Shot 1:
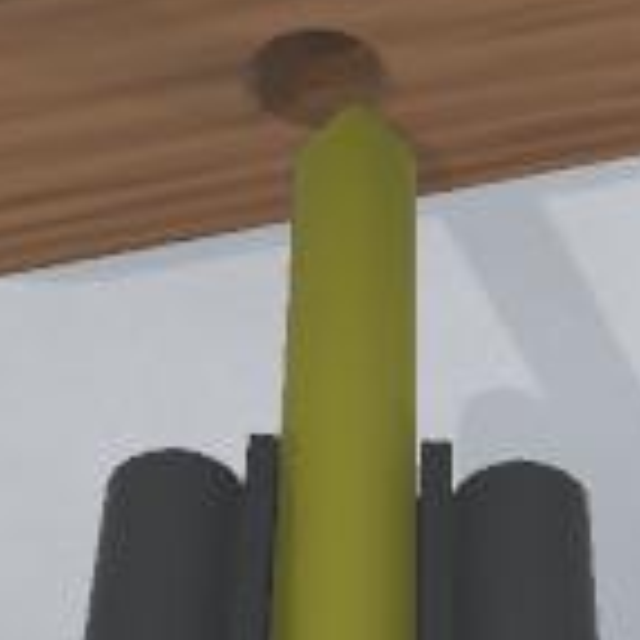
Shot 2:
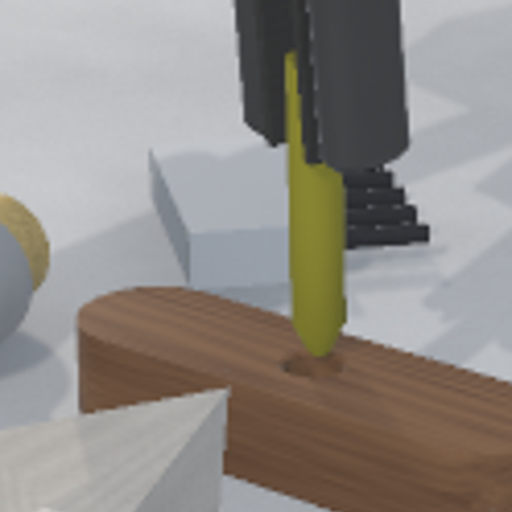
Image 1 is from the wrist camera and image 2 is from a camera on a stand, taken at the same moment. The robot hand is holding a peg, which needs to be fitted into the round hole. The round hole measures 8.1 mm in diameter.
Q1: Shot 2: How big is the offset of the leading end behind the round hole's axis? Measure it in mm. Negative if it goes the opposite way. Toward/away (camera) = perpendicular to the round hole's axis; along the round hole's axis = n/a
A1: 3.5

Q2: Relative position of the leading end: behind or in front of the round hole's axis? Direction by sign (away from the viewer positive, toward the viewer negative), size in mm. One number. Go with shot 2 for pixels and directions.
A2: 3.5

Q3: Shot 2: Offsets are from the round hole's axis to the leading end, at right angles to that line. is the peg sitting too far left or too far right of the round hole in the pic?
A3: too far right

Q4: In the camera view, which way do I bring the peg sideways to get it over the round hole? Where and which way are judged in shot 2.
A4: To the left

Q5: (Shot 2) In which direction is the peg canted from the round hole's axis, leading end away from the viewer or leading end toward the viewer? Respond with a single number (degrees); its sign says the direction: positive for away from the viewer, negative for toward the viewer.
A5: 0
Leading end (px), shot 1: (356, 122)
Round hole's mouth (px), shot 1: (317, 85)
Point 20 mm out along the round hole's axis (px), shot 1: (303, 333)
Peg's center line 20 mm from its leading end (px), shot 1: (350, 370)
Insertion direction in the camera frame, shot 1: [0.01, -0.72, 0.70]
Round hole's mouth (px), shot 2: (312, 363)
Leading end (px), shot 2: (319, 351)
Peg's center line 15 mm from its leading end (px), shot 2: (317, 244)
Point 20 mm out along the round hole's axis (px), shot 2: (310, 219)
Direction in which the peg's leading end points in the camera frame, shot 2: [0.03, 0.98, 0.19]
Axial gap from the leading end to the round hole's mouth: 0.2 mm
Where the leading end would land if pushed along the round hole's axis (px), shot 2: (319, 353)
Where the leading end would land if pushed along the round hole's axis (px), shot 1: (357, 120)
